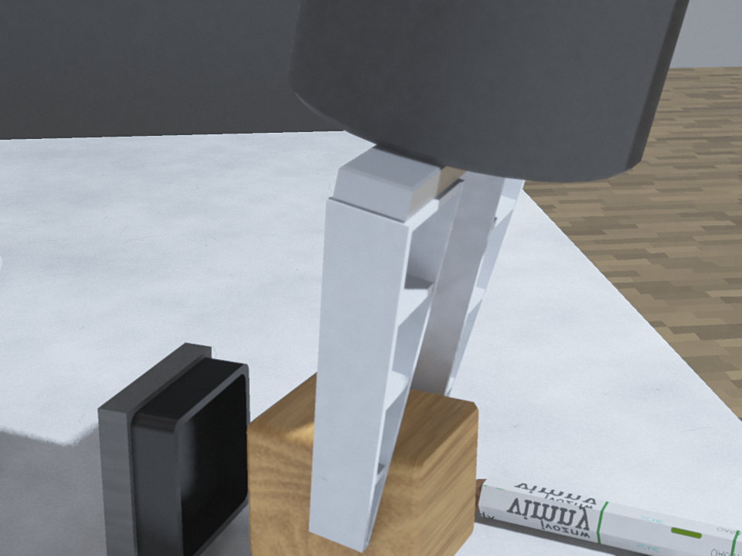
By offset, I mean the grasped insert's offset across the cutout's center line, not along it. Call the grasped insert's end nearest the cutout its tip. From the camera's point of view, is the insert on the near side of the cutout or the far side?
The near side.
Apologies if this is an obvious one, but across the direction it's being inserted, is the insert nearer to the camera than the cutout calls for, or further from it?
nearer
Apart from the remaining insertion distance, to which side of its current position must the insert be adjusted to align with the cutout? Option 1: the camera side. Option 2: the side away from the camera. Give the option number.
2
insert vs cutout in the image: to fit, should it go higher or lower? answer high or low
low
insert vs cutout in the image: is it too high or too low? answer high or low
high
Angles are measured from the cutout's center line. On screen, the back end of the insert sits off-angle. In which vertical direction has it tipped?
Down
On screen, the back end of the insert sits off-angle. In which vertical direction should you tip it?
Up
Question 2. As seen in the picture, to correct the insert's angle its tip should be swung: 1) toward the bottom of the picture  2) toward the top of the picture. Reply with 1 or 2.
1
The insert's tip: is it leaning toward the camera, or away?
away
